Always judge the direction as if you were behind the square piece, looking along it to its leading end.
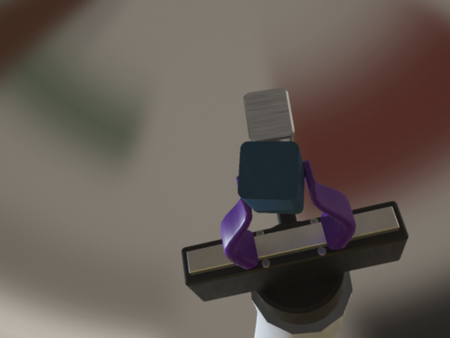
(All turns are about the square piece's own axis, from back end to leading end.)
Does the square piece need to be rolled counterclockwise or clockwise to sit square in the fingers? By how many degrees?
clockwise, 15°
